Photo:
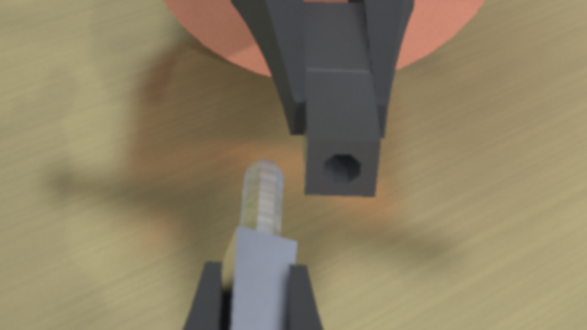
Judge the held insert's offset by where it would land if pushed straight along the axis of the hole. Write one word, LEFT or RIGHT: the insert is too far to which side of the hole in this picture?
LEFT
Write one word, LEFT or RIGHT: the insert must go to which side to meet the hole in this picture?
RIGHT
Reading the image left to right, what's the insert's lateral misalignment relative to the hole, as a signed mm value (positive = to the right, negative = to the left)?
-11.3 mm
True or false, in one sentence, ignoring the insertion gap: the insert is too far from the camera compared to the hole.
False, it is not too far from the camera.
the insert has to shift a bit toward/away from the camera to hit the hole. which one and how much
away, 2.0 mm
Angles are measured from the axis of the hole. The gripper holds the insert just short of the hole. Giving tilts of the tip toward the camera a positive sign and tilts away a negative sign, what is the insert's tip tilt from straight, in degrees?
+2°
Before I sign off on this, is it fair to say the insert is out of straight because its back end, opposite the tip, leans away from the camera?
Yes
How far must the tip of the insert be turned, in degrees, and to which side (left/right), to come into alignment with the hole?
2 degrees, left
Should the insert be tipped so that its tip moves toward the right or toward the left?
Its tip should move toward the left.
